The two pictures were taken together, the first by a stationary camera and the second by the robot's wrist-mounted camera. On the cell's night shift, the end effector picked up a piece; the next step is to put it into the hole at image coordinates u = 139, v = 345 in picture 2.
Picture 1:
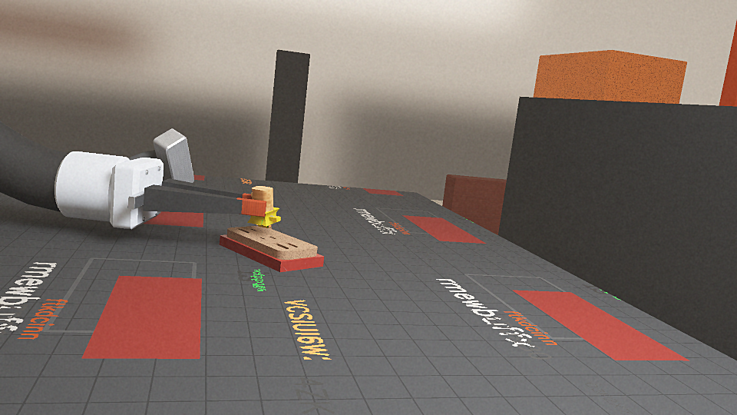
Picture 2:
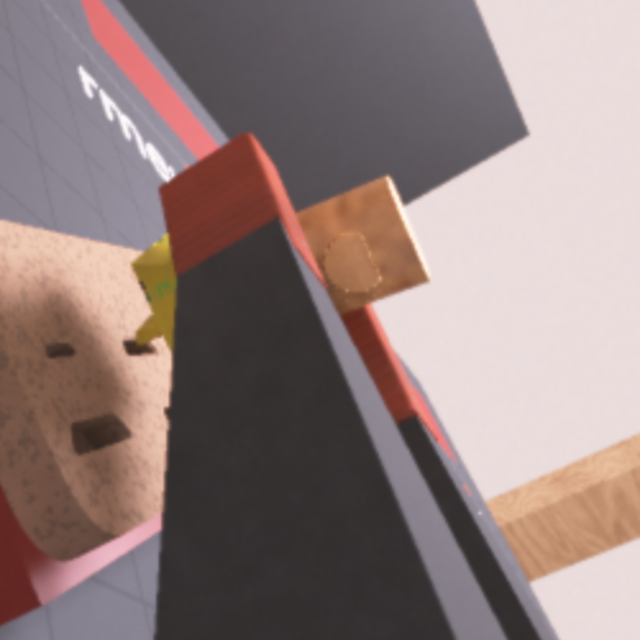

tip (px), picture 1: (263, 227)
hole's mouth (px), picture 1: (271, 237)
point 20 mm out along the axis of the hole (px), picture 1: (273, 216)
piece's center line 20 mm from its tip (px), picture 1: (263, 207)
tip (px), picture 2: (145, 328)
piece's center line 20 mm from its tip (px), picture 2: (271, 279)
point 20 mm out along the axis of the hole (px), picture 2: (243, 285)
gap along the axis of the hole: 6.6 mm
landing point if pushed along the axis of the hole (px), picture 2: (108, 349)
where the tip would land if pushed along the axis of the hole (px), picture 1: (263, 233)
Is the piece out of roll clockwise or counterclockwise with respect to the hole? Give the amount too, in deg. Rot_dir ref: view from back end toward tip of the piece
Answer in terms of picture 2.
16° counterclockwise
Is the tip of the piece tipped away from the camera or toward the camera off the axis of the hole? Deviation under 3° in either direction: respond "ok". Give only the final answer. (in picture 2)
ok
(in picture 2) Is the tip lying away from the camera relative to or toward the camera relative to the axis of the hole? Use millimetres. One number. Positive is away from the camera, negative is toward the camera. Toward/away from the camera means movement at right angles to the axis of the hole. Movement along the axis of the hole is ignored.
-13.9
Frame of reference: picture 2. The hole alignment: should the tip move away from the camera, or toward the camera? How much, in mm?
13.9 mm away
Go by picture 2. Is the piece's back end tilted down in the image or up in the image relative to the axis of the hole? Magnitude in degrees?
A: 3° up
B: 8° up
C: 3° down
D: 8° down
D
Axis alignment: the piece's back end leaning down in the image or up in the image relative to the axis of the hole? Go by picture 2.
down
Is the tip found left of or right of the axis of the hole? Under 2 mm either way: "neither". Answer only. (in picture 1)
left
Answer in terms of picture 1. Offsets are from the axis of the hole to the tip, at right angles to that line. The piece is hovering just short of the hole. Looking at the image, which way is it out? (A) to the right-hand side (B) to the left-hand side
B
